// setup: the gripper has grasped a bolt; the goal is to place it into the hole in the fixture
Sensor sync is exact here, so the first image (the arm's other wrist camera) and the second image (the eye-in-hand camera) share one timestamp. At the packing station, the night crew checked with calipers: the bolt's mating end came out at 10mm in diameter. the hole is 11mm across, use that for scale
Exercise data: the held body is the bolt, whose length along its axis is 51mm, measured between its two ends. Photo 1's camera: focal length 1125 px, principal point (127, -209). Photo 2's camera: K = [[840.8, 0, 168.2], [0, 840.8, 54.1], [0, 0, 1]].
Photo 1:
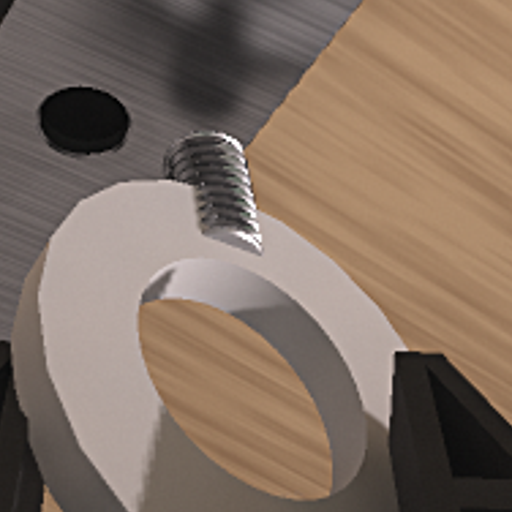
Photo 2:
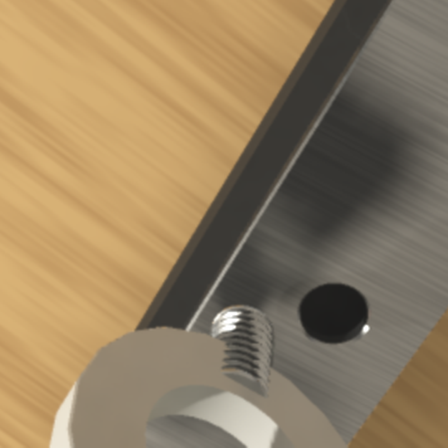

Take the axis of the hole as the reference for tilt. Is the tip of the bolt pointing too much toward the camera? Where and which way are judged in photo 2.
Yes
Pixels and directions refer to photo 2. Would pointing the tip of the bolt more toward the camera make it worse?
Yes
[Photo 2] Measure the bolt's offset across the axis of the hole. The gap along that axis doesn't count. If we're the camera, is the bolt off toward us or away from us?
toward us
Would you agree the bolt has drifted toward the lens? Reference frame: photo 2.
Yes
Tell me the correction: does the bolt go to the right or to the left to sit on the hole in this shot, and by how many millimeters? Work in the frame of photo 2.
To the right, 14.4 millimeters
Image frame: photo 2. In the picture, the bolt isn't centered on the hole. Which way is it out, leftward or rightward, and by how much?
Leftward, 14.4 mm
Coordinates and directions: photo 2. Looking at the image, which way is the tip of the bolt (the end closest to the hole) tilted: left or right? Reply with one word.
right
